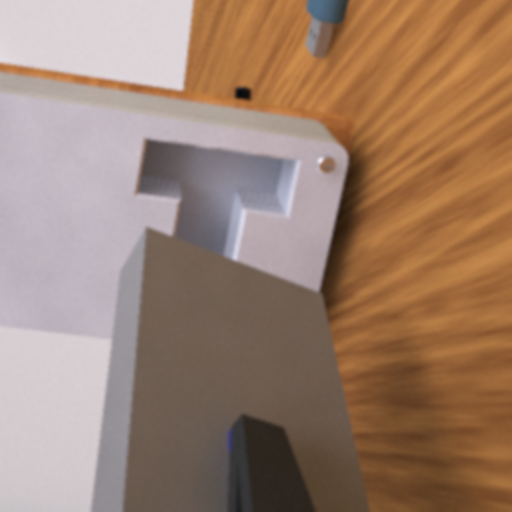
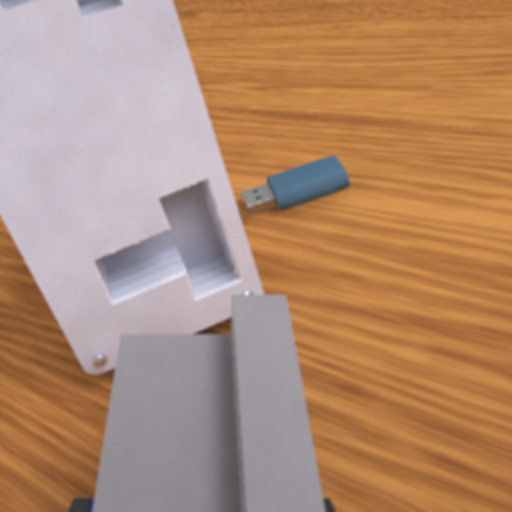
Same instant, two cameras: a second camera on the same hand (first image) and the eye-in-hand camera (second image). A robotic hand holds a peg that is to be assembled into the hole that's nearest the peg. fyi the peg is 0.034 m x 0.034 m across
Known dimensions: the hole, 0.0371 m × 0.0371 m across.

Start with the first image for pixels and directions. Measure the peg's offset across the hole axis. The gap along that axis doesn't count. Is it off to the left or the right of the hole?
left
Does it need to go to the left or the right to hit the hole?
right
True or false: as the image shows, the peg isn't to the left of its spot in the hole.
False
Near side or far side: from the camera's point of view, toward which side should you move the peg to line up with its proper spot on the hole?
Far side
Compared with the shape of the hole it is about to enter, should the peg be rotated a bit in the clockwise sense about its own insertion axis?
No
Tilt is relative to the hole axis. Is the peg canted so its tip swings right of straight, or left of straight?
Right
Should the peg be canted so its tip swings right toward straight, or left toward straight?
Left
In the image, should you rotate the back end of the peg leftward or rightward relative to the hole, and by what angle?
Rightward, 5°
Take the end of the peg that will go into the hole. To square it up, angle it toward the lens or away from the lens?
Away from the lens
